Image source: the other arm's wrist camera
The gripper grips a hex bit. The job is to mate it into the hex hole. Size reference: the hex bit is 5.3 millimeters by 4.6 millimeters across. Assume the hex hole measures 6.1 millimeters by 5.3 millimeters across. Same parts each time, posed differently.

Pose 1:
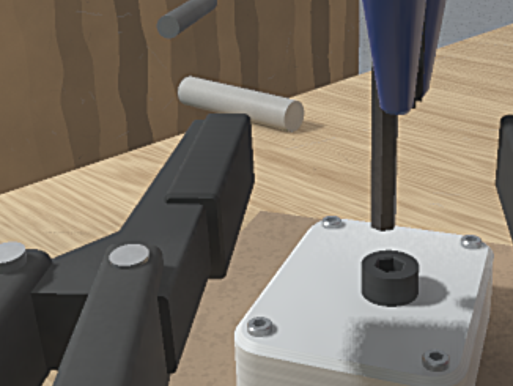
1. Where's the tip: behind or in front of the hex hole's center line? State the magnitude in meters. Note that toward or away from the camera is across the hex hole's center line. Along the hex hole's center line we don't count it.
in front, 0.0053 m
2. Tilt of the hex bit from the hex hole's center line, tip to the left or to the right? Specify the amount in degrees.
0 degrees
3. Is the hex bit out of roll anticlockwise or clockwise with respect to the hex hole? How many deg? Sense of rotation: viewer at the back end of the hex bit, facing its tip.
anticlockwise, 4 degrees
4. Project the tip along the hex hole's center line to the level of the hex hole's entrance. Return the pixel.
[382, 277]

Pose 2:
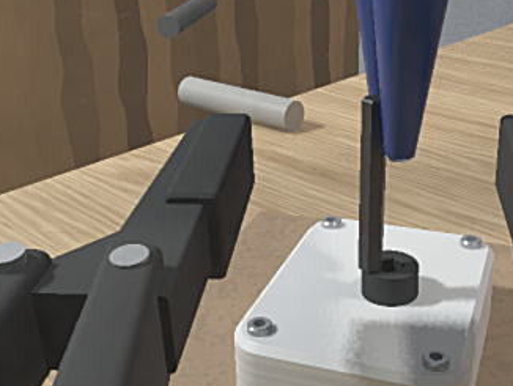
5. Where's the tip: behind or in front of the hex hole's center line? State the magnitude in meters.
in front, 0.0020 m
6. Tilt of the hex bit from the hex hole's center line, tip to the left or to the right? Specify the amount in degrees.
left, 1 degree
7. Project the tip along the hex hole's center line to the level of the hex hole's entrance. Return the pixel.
[370, 268]

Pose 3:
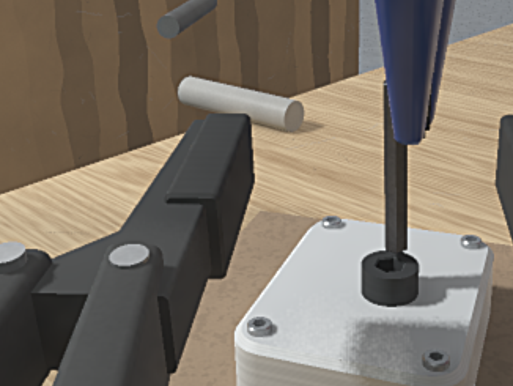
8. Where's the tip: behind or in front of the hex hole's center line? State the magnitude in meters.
behind, 0.0029 m
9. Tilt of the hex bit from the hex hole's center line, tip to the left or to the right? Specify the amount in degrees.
right, 2 degrees
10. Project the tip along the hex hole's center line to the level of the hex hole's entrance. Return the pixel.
[395, 257]

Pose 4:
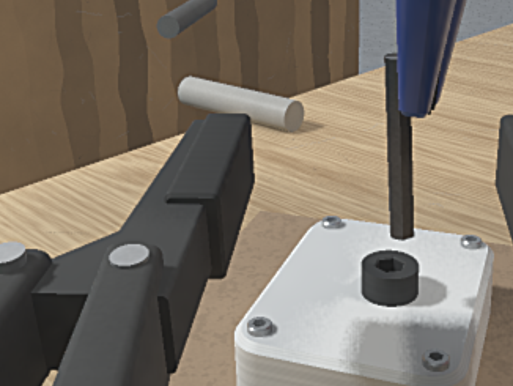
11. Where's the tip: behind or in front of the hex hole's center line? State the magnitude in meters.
in front, 0.0048 m
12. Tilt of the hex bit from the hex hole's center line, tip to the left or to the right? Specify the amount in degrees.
right, 3 degrees
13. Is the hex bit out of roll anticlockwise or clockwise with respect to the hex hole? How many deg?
anticlockwise, 17 degrees
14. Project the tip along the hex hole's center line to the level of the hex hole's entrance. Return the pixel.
[400, 276]

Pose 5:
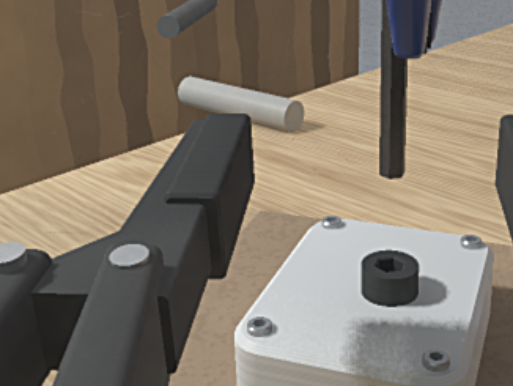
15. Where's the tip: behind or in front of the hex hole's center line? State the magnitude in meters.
0.0000 m
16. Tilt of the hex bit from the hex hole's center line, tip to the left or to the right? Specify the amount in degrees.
0 degrees
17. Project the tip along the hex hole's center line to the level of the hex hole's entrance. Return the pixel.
[390, 264]

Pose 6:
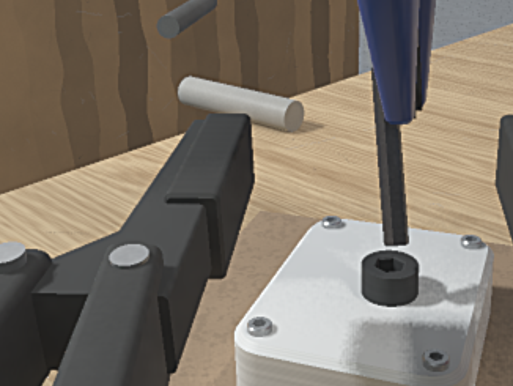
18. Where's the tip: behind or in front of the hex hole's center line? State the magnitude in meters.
in front, 0.0034 m
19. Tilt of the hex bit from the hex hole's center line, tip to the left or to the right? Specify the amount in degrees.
right, 6 degrees
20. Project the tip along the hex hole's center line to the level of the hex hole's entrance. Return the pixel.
[396, 272]

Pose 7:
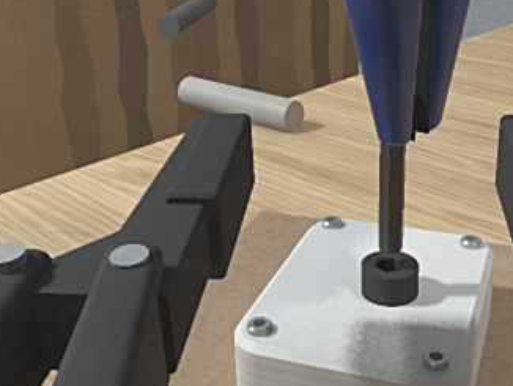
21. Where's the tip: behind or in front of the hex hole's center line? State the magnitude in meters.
0.0000 m
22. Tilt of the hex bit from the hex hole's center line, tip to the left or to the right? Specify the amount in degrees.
0 degrees
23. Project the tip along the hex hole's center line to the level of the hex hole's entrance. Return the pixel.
[390, 264]

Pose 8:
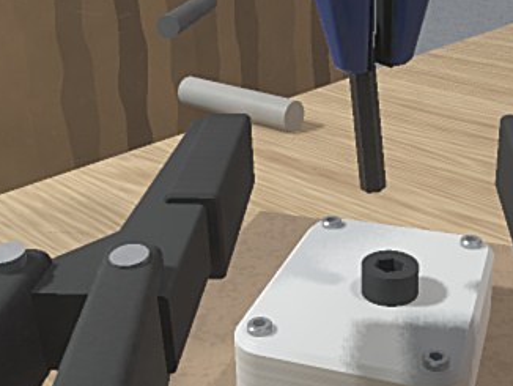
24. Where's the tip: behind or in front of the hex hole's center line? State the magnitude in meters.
behind, 0.0006 m
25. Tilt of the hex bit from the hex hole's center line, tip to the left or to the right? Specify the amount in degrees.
right, 6 degrees
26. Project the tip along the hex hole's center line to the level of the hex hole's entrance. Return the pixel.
[372, 262]
